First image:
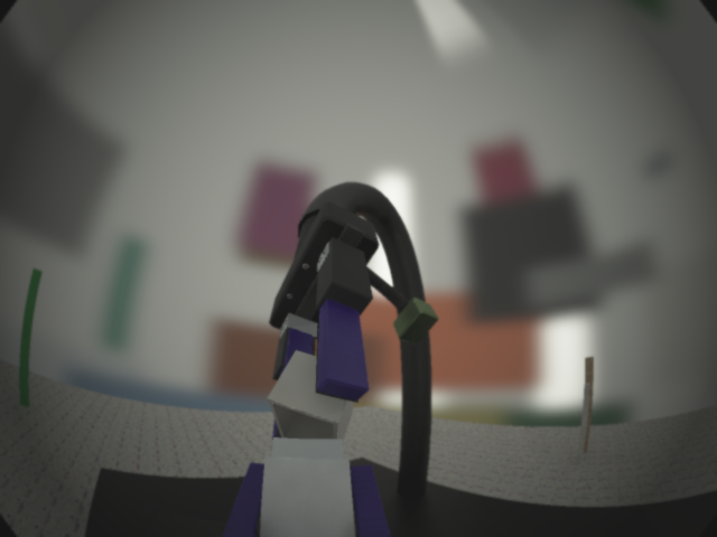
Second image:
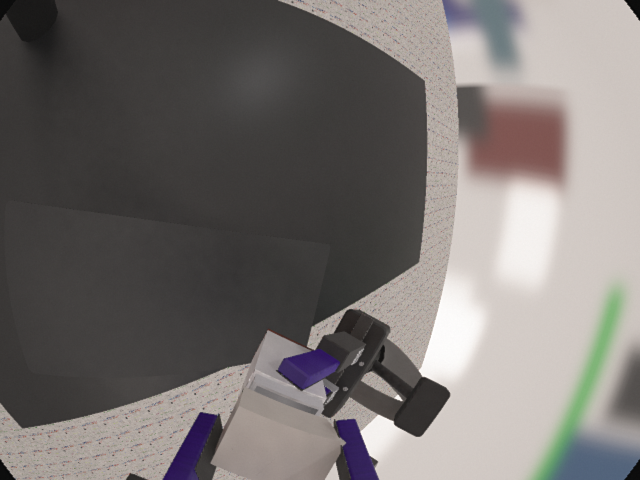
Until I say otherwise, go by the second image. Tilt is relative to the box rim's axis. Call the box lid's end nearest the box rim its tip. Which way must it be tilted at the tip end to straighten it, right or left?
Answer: right
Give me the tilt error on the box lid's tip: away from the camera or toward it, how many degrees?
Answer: Away from the camera, 19°
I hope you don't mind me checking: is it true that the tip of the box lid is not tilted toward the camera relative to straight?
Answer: Yes
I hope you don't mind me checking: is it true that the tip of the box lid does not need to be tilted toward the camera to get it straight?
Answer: No
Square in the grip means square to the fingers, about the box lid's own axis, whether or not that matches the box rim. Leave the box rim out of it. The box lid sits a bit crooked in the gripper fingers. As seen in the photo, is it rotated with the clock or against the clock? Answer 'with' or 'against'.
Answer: with
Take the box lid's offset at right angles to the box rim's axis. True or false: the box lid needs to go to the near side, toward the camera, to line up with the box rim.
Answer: True
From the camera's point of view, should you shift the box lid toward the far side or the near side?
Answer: The near side
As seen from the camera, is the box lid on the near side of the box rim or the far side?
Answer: far
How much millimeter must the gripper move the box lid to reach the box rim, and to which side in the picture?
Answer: 2 mm to the right
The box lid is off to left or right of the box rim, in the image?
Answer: Left
